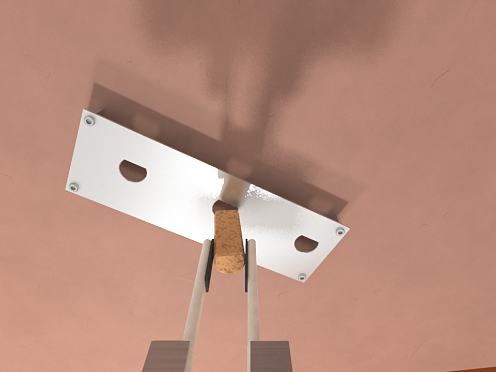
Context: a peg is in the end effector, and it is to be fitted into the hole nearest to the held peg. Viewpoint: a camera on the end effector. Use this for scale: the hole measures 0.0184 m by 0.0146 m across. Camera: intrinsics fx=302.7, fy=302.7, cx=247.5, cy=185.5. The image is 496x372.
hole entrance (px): [225, 209]
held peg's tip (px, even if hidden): [226, 215]
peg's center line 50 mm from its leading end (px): [229, 257]
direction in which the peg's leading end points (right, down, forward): [-0.10, -0.37, 0.92]
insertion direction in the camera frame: [0.03, -0.50, 0.87]
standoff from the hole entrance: 7 mm
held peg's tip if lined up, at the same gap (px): [224, 215]
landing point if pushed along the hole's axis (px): [227, 210]
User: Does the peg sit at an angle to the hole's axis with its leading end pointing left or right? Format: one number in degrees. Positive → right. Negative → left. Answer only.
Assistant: -6
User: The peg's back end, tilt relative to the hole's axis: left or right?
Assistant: right
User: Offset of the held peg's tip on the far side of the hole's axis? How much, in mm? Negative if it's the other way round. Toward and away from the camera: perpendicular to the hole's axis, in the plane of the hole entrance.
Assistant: 0
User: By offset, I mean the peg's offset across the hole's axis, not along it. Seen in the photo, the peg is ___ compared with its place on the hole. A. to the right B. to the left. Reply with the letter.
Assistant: A
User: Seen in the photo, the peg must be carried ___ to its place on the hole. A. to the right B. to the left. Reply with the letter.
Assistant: B
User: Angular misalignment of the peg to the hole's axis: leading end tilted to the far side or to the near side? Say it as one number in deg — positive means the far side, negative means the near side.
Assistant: +9
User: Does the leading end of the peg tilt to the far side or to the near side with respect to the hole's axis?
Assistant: far side
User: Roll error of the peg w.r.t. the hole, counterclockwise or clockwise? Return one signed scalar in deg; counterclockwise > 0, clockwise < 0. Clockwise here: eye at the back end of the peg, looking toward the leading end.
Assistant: +27
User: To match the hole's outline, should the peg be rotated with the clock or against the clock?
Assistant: with
